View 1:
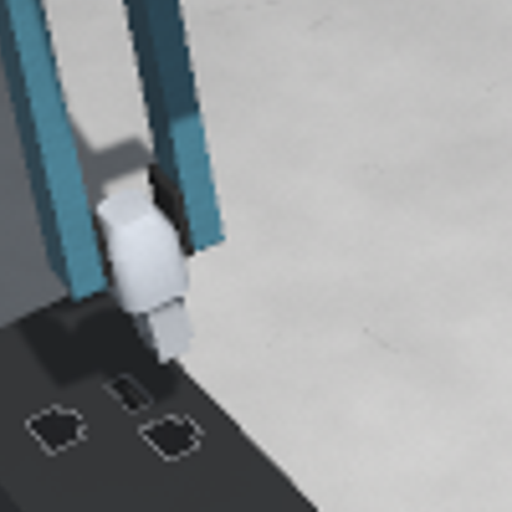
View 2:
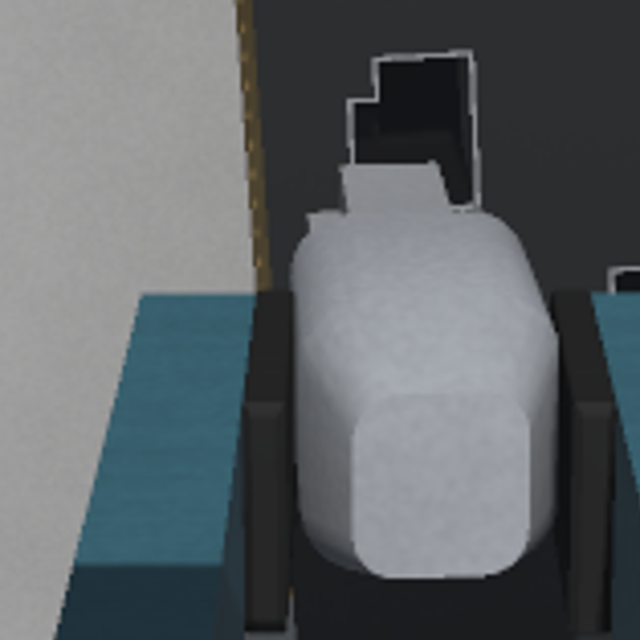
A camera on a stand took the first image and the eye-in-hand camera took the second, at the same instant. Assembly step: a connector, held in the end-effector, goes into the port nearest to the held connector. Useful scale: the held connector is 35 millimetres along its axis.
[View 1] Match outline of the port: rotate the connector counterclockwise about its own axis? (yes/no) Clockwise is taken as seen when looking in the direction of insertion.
yes
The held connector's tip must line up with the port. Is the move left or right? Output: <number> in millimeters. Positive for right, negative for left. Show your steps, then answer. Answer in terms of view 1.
Tip at (165, 342), port at (169, 437)
Gap along the axis ≈ 23.2 mm
Pushed straight in, it lands at (187, 429)
Its miss has a component of 18.7 px right
Scale that way ≈ 4.86 px/mm
Offset = 18.7 / 4.86 = 3.8 mm
Answer: -3.8
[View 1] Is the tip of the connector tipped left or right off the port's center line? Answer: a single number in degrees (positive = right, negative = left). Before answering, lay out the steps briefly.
Tip at (165, 342)
30 mm back along its center line: (130, 227)
If it were straight, that would be at (136, 224)
The difference has a component of 5.8 px left
At about 5.1 px/mm, that's 5.8 / 5.1 = 1.1 mm
Its rear end leans asin(1.1 / 30) = 2° that way, so its tip points right
Answer: 2
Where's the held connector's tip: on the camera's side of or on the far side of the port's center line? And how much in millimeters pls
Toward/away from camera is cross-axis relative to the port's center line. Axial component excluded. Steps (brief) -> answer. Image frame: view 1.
View 1: tip at (165, 342), port at (169, 437)
View 2: tip at (388, 243), port at (426, 132)
Let g be the gap along the axis, d the offset away from view 1's camera, and s the offset to the right in view 1
s ≈ 3.8 mm
In view 1 it looks 18.8 mm out along the axis: 0.78 g + 0.62 d = 18.8
In view 2 it looks 6.9 mm out along the axis: 0.33 g + 0.85 d - 0.41 s = 6.9
Solving: g = 23.4 mm, d = 0.9 mm
Answer: far side, 0.9 mm
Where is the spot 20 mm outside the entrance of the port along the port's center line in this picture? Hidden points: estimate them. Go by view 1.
(150, 362)
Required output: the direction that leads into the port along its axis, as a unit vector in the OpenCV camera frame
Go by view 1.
[0.17, 0.79, 0.59]
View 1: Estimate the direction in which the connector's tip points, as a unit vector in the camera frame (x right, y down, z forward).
[0.20, 0.77, 0.60]
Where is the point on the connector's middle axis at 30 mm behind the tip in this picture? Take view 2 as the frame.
(432, 444)
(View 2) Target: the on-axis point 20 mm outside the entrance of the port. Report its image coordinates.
(443, 226)
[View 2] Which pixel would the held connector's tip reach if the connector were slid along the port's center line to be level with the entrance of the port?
(376, 133)
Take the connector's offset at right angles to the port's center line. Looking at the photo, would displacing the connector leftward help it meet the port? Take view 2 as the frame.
No
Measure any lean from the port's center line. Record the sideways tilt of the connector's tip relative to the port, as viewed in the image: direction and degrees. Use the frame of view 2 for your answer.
Left, 2°
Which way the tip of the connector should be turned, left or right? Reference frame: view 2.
It should be turned to the right.
